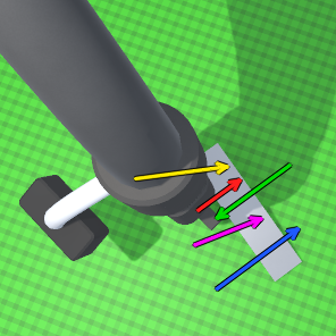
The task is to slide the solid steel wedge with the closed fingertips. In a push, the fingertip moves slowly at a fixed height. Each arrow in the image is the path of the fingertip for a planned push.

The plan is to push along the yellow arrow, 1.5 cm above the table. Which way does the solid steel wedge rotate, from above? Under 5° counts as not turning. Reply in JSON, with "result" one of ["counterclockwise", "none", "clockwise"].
{"result": "clockwise"}
